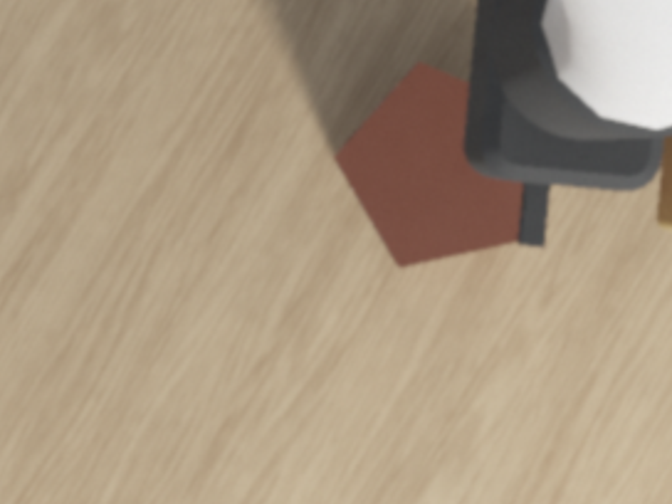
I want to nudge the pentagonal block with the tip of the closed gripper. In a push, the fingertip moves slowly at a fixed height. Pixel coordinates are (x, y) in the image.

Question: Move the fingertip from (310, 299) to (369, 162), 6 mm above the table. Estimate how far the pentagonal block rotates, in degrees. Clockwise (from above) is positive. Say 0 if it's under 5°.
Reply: 26
